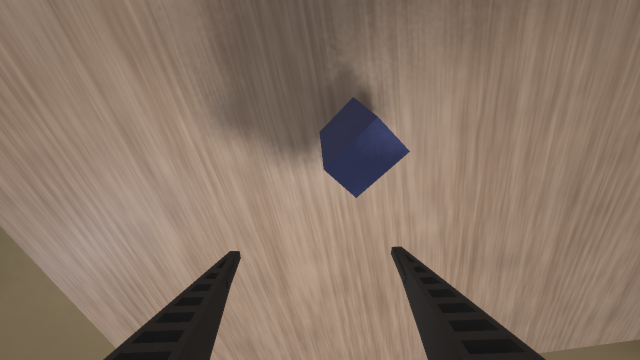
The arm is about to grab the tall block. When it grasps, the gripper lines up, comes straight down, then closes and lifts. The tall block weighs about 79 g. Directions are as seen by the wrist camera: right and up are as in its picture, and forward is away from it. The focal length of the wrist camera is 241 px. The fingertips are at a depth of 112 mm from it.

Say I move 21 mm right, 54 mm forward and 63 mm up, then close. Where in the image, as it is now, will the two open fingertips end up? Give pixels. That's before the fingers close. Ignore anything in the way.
[297, 137] and [398, 136]

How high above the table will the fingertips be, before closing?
44 mm

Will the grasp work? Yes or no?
Yes

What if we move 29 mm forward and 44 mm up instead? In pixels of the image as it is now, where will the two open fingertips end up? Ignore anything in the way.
[257, 163] and [376, 160]

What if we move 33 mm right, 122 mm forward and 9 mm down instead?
[316, 224] and [388, 222]
